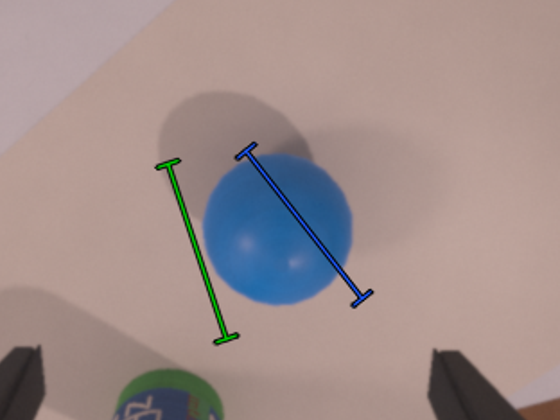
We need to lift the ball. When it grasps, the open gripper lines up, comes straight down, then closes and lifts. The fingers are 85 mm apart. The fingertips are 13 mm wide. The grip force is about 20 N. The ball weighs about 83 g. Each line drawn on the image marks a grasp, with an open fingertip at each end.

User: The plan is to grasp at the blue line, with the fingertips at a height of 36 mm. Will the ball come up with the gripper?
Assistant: Yes.
